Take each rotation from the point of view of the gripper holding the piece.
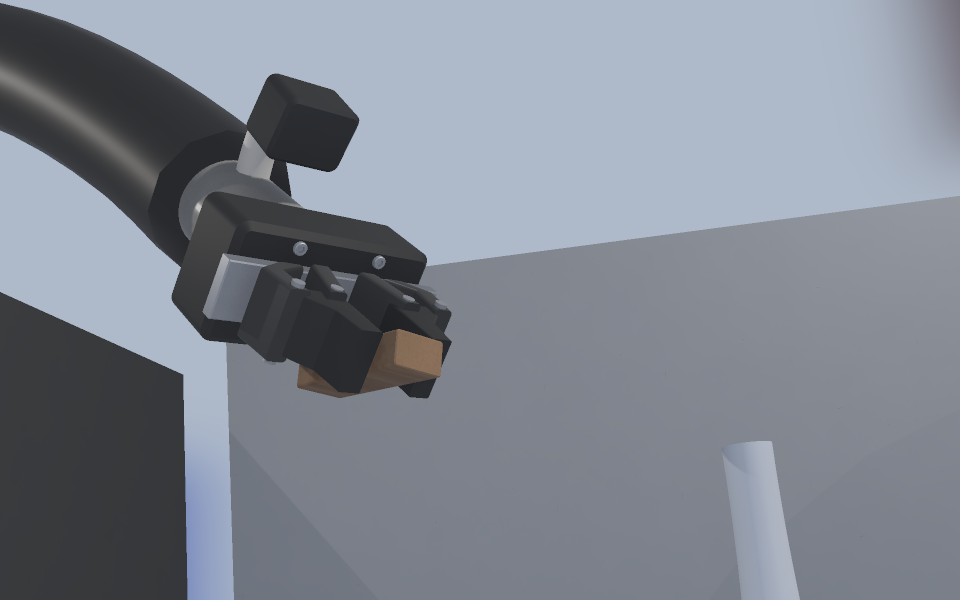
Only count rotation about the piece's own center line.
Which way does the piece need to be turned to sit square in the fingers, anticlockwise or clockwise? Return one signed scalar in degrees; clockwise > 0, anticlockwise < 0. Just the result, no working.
8

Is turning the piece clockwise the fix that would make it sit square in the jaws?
Yes
